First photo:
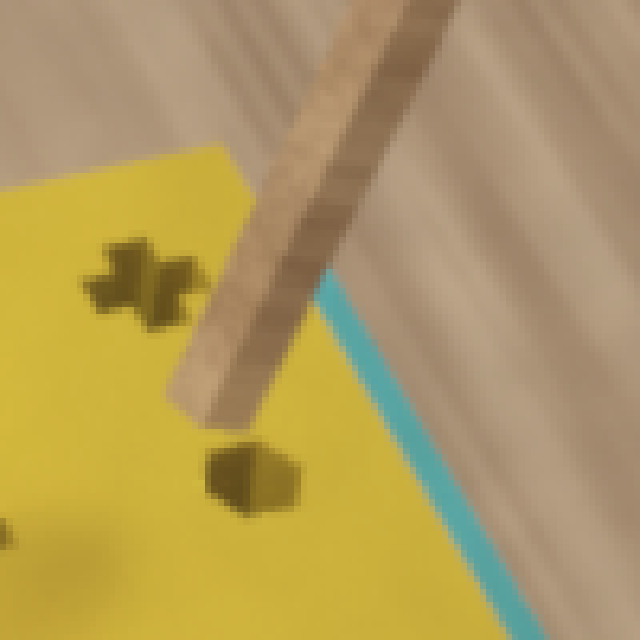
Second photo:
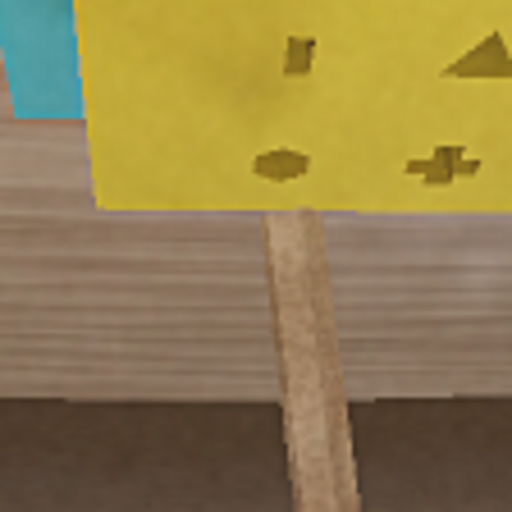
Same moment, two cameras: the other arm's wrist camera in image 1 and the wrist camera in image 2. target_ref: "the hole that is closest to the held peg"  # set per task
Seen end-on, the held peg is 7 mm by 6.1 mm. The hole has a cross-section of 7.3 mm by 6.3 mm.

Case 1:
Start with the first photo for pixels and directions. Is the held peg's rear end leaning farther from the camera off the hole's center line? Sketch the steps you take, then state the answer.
If it were straight, the held peg would be seen about 43° from end-on
It's seen about 59° from end-on
Its rear end leans 59 - 43 = 16° farther from the camera, so its tip points closer to the camera
Final answer: yes
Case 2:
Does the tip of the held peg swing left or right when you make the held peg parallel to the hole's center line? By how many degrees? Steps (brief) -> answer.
Tip at [210, 402]
30 mm back along its center line: [385, 42]
If it were straight, that would be at [263, 86]
The difference has a component of 112.8 px right
At about 15.98 px/mm, that's 112.8 / 15.98 = 7.1 mm
Its rear end leans asin(7.1 / 30) = 14° that way, so its tip points left
Final answer: 14° right
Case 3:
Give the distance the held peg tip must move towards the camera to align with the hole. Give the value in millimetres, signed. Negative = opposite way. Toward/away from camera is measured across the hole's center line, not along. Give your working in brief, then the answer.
The first photo: tip at [210, 402], hole at [252, 477]
The second photo: tip at [290, 214], hole at [281, 165]
Let g be the gap along the axis, d the offset away from the first photo's camera, and s the offset to the right in the first photo
s ≈ -3.7 mm
In the first photo it looks 4.5 mm out along the axis: 0.67 g + 0.74 d + 0.01 s = 4.5
In the second photo it looks 0.7 mm across the axis (right is positive): 0.81 d - 0.59 s = 0.7
Solving: g = 8.8 mm, d = -1.8 mm
Final answer: -1.8
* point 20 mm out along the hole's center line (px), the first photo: [288, 279]
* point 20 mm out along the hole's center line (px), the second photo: [288, 323]
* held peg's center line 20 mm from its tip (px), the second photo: [312, 396]
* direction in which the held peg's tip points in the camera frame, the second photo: [-0.12, -0.97, 0.22]
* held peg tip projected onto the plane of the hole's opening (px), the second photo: [286, 146]
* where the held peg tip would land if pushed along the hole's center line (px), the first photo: [196, 487]
